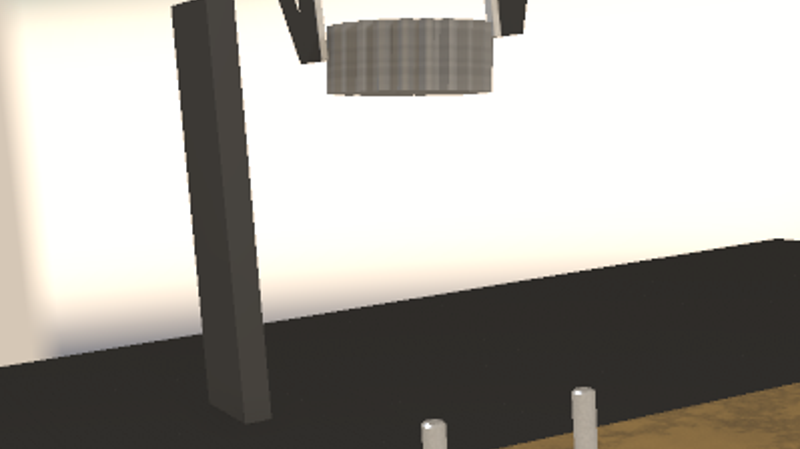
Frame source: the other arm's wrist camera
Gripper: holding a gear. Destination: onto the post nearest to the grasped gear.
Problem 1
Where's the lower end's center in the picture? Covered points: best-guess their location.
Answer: (408, 93)
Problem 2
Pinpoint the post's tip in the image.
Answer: (433, 421)
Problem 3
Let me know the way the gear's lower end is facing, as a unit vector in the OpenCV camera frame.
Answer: [0.01, 0.99, 0.11]
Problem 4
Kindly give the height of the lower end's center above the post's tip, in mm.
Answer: 68 mm
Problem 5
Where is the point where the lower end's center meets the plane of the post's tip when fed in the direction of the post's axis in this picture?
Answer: (431, 415)
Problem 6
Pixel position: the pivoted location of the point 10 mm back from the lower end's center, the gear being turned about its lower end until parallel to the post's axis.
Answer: (405, 43)
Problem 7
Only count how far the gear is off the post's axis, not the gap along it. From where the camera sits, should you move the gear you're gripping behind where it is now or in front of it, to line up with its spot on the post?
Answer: In front
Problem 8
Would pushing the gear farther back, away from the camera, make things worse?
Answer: Yes
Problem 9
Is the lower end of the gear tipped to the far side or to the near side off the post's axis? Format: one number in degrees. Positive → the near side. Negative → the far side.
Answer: 3
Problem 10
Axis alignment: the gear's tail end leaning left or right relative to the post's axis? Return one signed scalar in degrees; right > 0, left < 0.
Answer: 4
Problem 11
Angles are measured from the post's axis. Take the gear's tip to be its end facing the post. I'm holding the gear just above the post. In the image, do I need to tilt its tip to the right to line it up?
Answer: Yes
